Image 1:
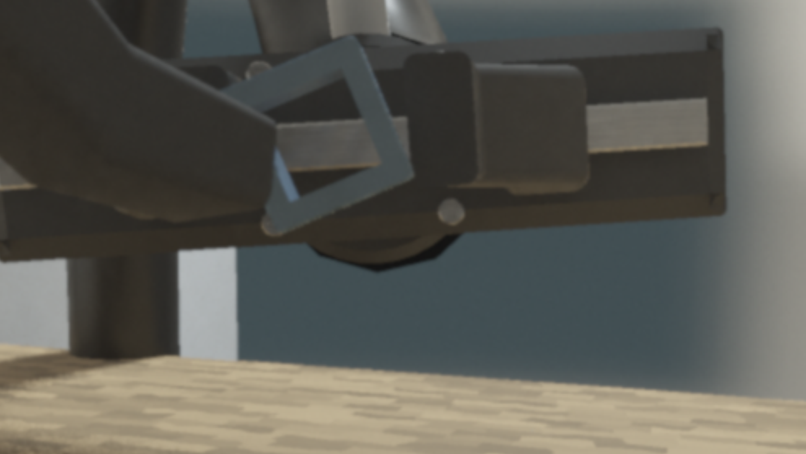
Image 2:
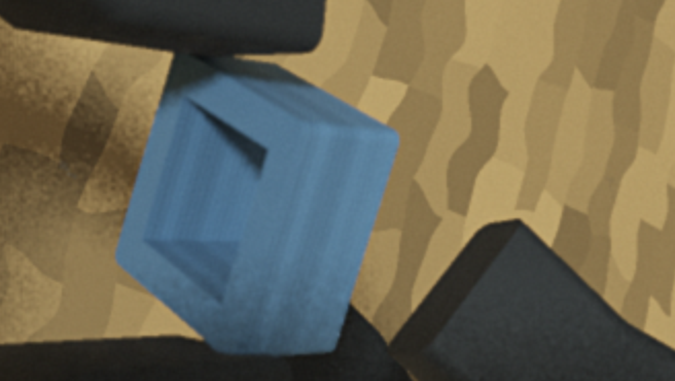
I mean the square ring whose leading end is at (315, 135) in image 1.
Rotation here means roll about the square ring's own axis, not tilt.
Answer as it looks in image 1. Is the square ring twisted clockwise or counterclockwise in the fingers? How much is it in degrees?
counterclockwise, 19°

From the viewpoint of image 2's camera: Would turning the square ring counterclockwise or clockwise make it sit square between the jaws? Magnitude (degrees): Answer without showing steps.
counterclockwise, 19°

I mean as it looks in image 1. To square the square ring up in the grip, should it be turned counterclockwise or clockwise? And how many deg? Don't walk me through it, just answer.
clockwise, 19°

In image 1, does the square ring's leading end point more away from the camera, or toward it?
toward
